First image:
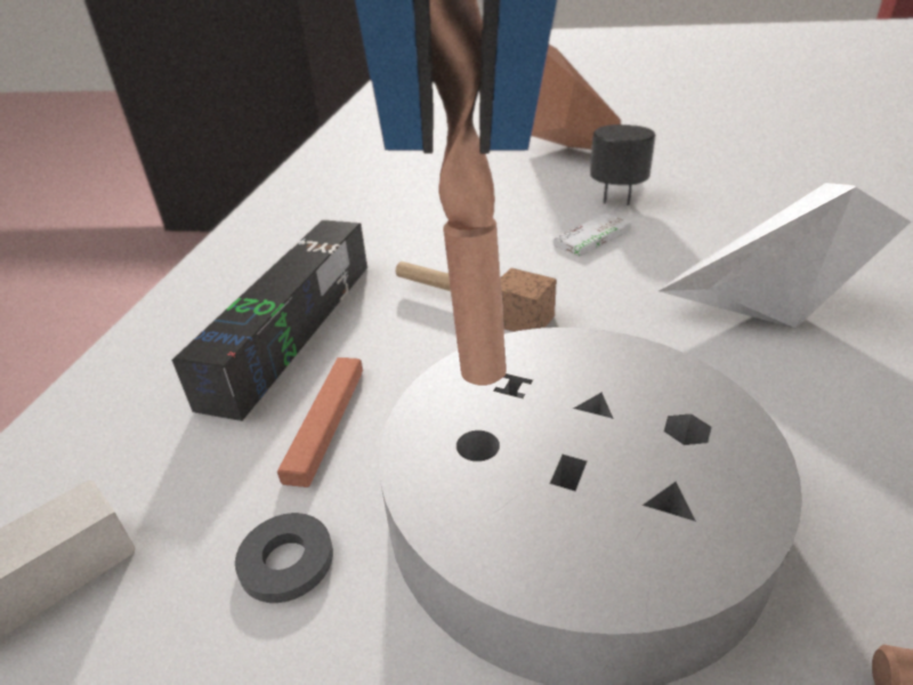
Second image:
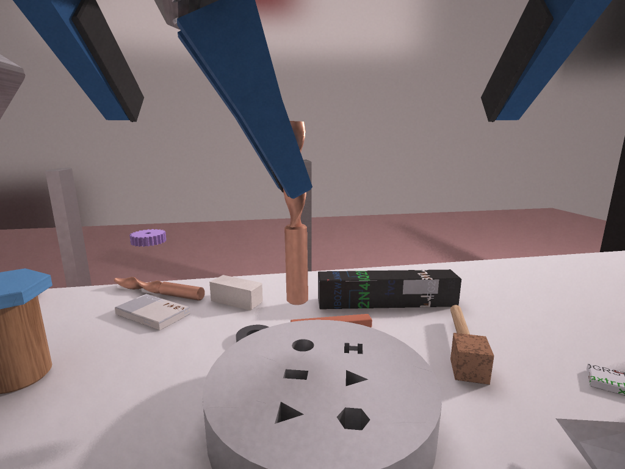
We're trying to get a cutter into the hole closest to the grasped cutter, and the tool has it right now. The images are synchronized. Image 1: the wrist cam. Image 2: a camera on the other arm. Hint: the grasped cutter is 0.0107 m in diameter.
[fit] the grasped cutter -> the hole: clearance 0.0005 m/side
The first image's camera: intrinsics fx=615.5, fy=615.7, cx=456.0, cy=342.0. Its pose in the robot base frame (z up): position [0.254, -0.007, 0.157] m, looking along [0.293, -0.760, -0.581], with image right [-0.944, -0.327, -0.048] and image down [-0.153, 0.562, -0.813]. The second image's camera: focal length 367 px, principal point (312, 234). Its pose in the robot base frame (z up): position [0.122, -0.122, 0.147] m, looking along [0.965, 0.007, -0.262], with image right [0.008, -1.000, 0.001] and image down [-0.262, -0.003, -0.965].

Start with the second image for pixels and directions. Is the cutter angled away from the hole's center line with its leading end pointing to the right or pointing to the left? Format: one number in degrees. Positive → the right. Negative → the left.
0.7
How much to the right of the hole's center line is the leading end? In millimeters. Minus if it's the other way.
-3
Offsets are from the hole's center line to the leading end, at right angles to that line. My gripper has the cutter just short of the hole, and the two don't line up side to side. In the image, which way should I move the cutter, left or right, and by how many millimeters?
Right, 3 mm
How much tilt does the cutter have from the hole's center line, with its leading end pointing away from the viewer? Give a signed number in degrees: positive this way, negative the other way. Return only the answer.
-2.9
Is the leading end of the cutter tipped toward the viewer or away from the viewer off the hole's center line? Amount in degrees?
2.9° toward
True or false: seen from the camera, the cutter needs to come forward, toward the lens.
False
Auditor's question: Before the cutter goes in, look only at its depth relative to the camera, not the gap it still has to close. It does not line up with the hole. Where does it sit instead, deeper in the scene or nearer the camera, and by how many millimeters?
Nearer the camera, 3 mm
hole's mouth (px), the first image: (477, 445)
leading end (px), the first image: (483, 374)
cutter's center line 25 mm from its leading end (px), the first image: (475, 280)
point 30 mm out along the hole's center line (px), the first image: (474, 353)
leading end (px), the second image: (297, 301)
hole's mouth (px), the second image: (302, 345)
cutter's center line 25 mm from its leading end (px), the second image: (296, 252)
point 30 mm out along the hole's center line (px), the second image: (302, 292)
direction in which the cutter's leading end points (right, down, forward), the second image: [0.01, 0.98, 0.21]
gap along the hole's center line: 26 mm
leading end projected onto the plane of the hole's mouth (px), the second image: (298, 348)
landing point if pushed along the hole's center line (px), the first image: (486, 454)
